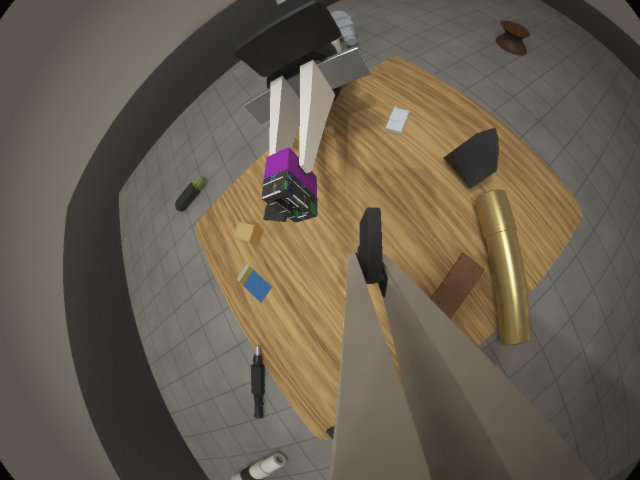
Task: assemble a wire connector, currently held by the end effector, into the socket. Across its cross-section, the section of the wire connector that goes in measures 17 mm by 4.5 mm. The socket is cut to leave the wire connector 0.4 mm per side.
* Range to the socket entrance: 10.2 cm
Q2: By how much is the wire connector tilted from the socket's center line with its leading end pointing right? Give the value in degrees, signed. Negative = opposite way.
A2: 3
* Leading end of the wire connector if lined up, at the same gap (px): (290, 238)
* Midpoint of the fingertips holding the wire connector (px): (365, 261)
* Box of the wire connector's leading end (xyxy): [359, 206, 380, 223]
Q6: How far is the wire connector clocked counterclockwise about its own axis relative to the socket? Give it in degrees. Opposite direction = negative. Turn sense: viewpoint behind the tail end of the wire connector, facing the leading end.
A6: -27
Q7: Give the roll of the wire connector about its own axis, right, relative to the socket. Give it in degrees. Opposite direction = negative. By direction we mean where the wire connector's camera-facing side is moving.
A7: 27
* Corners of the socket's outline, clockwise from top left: (273, 200), (283, 196), (307, 215), (297, 218)
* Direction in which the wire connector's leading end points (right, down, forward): [0.02, -0.97, 0.23]
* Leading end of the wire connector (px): (368, 216)
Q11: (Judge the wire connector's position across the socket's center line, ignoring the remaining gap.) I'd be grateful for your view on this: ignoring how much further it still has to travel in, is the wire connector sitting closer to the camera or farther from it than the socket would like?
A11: closer
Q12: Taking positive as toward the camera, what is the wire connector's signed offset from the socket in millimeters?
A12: +16 mm
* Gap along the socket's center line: 14 mm
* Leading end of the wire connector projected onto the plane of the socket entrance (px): (364, 183)
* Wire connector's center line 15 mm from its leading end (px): (370, 260)
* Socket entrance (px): (291, 208)
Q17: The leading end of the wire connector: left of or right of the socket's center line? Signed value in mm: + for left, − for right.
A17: -29
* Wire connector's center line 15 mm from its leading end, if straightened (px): (374, 258)
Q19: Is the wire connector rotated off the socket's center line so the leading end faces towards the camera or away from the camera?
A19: Towards
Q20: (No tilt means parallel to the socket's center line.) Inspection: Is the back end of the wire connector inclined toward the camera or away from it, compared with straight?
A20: The back end is inclined 10° away from the camera.
